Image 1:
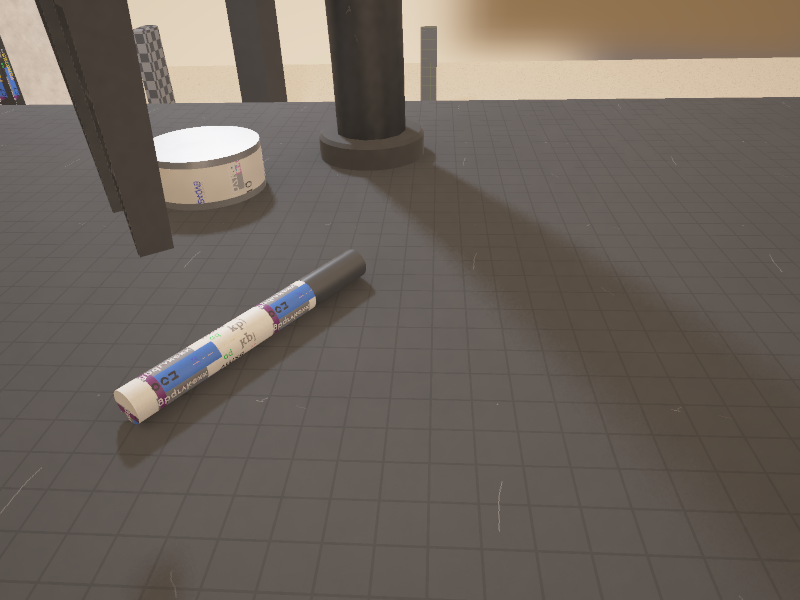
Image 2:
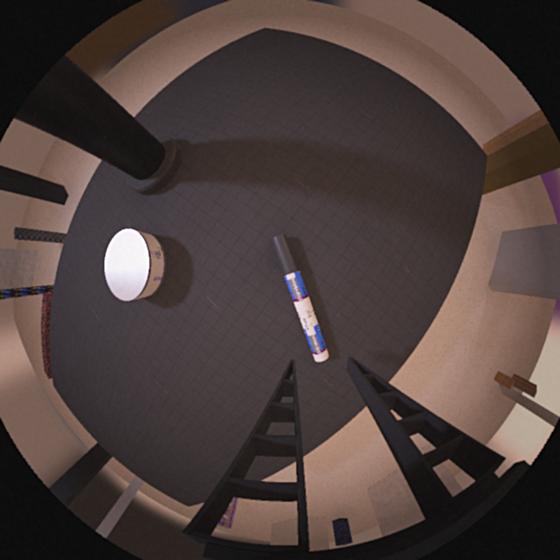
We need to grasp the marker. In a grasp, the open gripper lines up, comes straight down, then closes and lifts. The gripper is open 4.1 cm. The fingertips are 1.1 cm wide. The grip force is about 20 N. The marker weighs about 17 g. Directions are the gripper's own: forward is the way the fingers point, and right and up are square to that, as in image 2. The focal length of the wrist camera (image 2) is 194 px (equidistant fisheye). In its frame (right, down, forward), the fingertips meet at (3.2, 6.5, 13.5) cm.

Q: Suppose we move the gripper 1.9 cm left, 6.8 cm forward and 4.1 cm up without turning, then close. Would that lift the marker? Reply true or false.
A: true
